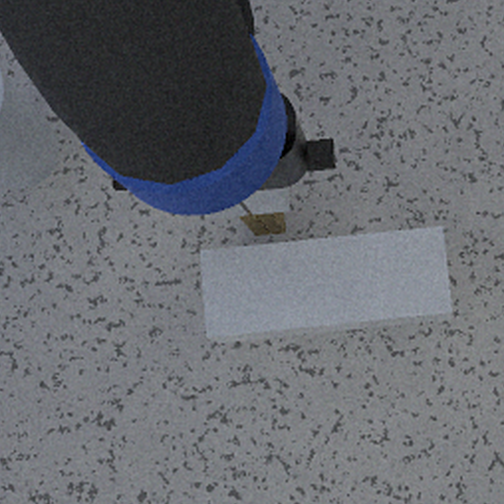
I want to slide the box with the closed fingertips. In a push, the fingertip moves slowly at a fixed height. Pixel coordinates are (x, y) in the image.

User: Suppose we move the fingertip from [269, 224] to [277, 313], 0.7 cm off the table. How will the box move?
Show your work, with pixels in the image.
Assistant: In the image, it goes mostly down.
The center of mass is at [328, 286].
The push's line passes left of the center of mass.
Pushing down, left of the center of mass, turns it counterclockwise.
Answer: It slides, and turns counterclockwise by about 30° (seen from above).
